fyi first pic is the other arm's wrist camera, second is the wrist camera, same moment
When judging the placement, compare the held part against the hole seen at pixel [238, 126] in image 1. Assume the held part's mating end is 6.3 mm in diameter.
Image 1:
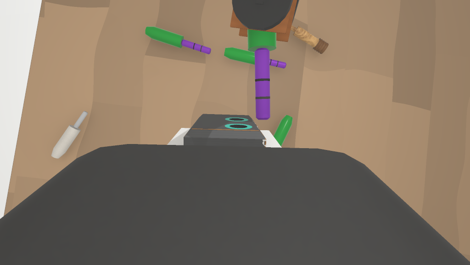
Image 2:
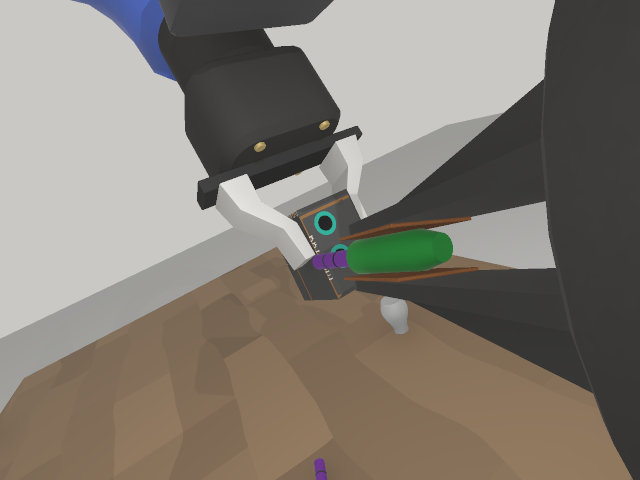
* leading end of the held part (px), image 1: x=263, y=119
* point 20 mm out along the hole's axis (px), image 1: x=240, y=72
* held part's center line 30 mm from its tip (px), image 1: x=261, y=49
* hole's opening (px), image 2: x=325, y=223
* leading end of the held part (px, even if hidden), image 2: x=317, y=261
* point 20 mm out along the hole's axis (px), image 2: x=347, y=212
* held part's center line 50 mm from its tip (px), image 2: x=400, y=252
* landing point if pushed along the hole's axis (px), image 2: x=317, y=262
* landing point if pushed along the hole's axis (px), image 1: x=262, y=121
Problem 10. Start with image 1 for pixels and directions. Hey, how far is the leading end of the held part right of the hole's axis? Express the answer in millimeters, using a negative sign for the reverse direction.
10
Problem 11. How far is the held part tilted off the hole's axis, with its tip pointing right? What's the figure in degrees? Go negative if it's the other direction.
4
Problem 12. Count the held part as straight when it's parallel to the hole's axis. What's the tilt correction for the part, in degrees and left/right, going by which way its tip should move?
4° left
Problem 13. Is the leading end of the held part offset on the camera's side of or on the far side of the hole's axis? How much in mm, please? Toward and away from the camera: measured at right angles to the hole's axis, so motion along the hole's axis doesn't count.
far side, 15 mm
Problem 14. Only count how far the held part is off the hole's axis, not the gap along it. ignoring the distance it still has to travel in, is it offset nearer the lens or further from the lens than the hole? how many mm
further from the lens, 15 mm
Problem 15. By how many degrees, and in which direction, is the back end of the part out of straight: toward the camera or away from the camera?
4°, away from the camera
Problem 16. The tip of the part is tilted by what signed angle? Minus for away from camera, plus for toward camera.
+4°
